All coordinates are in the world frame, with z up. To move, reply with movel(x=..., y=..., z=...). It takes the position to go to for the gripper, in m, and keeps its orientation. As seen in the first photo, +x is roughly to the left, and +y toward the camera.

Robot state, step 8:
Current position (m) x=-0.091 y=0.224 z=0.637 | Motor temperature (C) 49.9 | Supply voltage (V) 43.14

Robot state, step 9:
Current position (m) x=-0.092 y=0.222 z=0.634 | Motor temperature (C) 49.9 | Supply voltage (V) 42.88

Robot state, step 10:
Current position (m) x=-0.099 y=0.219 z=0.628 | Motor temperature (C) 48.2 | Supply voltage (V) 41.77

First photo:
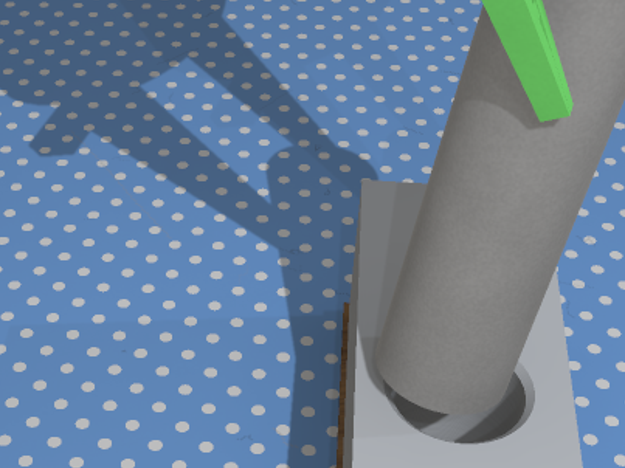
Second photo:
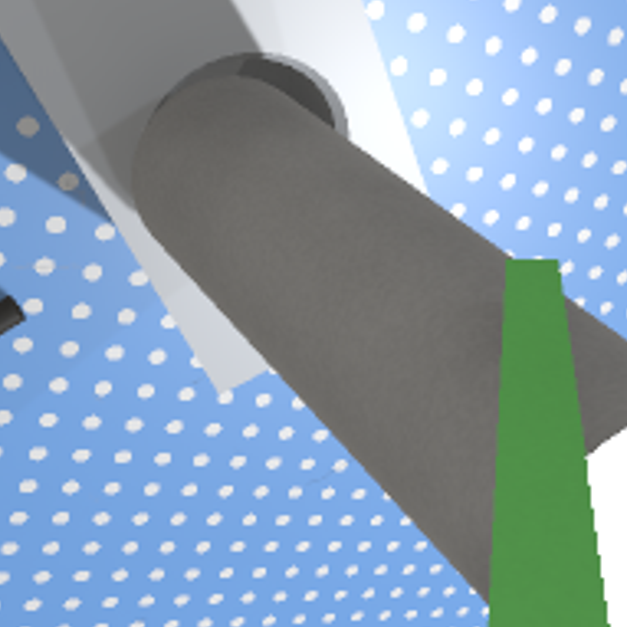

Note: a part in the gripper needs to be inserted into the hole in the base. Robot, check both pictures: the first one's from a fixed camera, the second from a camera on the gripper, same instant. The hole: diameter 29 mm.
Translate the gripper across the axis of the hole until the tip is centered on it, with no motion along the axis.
movel(x=-0.103, y=0.220, z=0.628)

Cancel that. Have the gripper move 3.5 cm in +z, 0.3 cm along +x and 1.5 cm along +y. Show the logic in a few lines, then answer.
Now at x=-0.099 y=0.219 z=0.628
Move by x=0.003 y=0.015 z=0.035
x: -0.099 + 0.003 = -0.096
y: 0.219 + 0.015 = 0.234
z: 0.628 + 0.035 = 0.663
Answer: movel(x=-0.096, y=0.234, z=0.663)
